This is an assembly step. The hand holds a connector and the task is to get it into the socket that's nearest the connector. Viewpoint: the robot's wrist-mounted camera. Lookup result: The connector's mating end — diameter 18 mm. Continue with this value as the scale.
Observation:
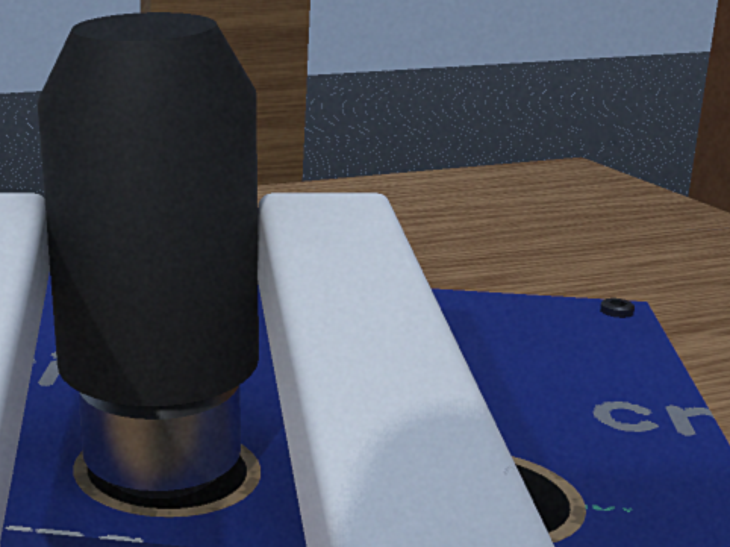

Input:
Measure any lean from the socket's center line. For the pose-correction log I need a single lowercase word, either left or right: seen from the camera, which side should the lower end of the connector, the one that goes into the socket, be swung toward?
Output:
left
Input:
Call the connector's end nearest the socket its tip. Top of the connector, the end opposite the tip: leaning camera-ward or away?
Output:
Camera-ward
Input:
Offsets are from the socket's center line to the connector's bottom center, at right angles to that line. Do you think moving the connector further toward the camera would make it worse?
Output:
Yes
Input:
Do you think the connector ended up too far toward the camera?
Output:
Yes
